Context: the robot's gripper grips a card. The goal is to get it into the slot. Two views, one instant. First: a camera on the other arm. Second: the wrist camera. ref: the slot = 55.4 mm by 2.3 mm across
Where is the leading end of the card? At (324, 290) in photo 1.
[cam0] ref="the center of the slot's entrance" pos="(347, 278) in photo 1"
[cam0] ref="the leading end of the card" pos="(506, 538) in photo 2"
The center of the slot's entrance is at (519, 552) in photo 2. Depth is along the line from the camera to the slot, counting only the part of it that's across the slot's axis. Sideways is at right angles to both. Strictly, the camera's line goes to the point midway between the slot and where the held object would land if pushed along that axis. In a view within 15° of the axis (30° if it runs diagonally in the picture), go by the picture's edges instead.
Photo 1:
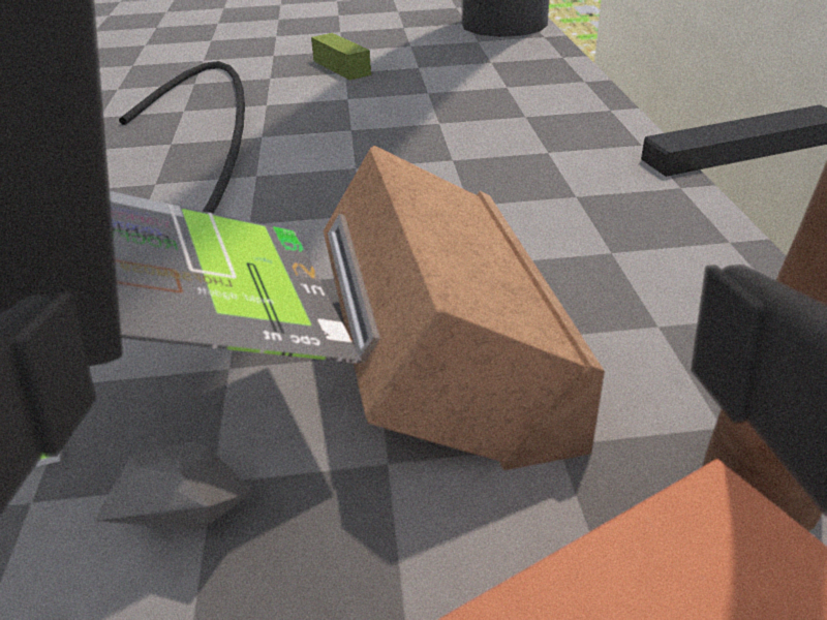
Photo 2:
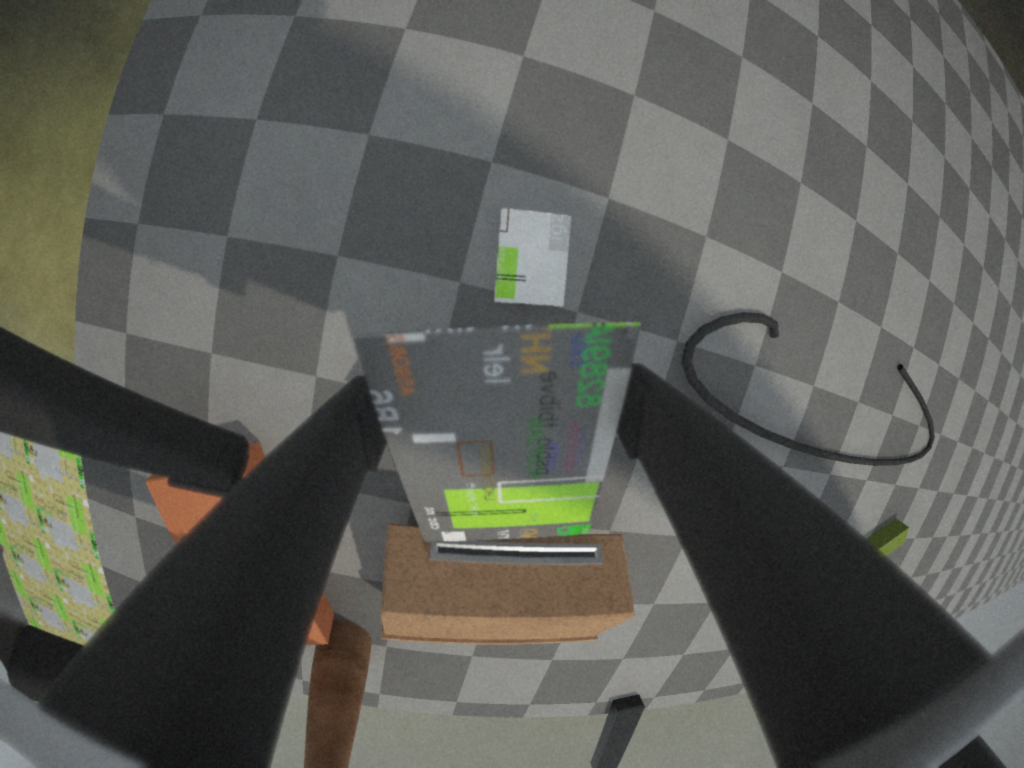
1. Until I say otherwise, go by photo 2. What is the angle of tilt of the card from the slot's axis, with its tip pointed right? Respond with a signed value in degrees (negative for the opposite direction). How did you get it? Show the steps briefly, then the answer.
Tip at (506, 538)
50 mm back along its center line: (502, 447)
If it were straight, that would be at (549, 459)
The difference has a component of 47.1 px left
At about 4.18 px/mm, that's 47.1 / 4.18 = 11.3 mm
Its tail end leans asin(11.3 / 50) = 13° that way, so its tip points right
So: 13
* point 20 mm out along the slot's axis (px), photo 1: (277, 251)
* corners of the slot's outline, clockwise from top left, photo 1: (336, 224), (366, 338), (361, 345), (332, 231)
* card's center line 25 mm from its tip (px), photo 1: (231, 275)
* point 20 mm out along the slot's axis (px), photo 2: (535, 530)
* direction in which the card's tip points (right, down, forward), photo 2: [0.01, 0.70, 0.71]
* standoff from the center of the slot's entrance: 6.1 mm
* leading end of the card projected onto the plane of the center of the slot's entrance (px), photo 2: (502, 544)
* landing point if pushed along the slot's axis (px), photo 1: (345, 298)
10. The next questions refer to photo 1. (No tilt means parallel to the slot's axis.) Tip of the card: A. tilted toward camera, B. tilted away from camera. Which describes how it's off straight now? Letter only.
B
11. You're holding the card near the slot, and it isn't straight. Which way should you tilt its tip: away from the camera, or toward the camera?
toward
